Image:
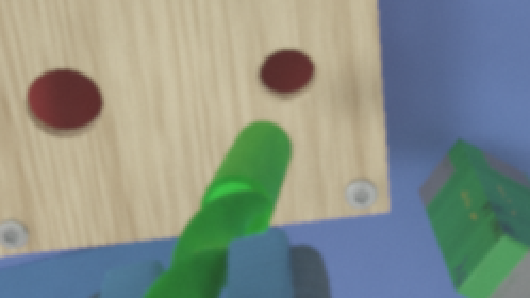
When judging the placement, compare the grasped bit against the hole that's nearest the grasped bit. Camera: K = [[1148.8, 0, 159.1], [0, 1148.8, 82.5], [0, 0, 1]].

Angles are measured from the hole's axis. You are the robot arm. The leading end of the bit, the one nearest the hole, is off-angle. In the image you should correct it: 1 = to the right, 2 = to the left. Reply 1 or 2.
2
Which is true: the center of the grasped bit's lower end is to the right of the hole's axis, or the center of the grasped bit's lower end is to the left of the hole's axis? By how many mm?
6 mm left
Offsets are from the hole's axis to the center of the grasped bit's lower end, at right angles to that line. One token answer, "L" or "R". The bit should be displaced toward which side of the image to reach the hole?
R
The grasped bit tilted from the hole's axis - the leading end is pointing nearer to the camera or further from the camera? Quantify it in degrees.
19° further
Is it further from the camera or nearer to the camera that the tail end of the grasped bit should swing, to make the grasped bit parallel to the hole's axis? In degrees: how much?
19° further
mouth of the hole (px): (287, 76)
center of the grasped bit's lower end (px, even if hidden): (263, 148)
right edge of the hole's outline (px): (316, 70)
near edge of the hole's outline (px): (283, 50)
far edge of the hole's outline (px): (292, 101)
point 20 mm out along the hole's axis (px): (298, 126)
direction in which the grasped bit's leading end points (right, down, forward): [0.18, -0.16, 0.97]
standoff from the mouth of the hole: 25 mm
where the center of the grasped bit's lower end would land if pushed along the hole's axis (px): (253, 81)
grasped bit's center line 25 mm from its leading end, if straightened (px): (276, 231)
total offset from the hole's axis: 6 mm
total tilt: 20°
